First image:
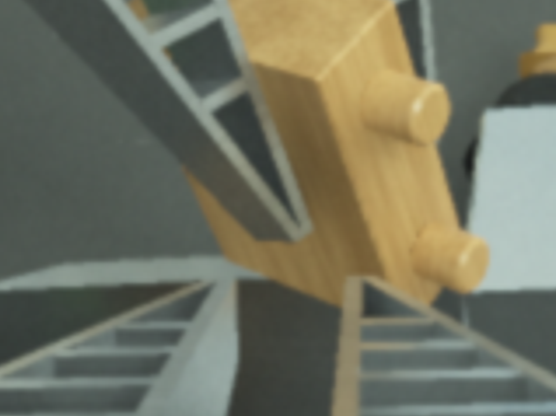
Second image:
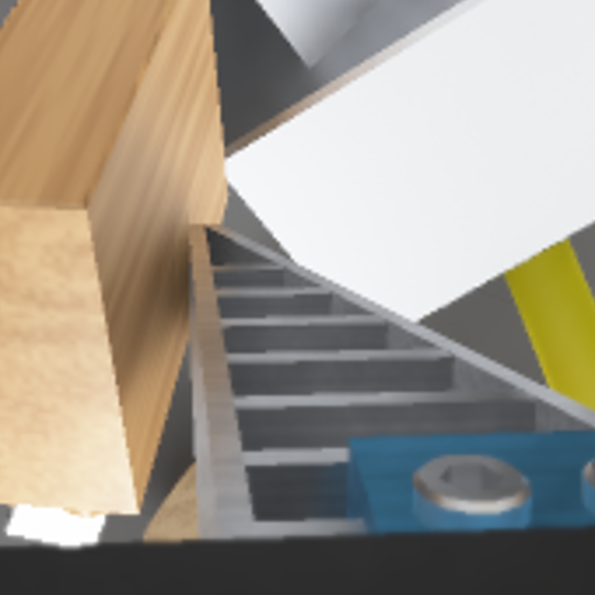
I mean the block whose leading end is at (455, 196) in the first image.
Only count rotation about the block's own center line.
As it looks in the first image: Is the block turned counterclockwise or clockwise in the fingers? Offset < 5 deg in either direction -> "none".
Counterclockwise

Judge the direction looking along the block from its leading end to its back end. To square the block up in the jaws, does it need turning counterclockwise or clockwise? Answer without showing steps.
Clockwise

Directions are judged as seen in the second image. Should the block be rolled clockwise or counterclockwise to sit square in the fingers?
Counterclockwise

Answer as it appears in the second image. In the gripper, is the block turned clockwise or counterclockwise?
Clockwise
